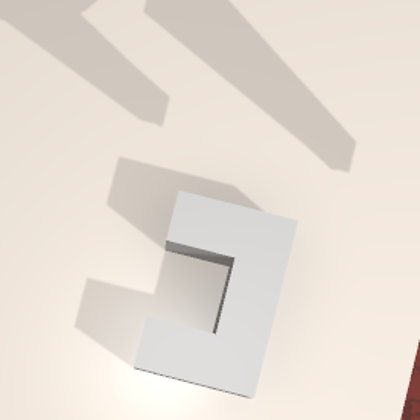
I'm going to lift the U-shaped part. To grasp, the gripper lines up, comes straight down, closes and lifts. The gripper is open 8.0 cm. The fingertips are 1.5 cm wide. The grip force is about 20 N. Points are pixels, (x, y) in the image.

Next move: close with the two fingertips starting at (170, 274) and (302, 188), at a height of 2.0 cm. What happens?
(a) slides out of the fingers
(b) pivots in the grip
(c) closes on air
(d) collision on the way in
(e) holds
e
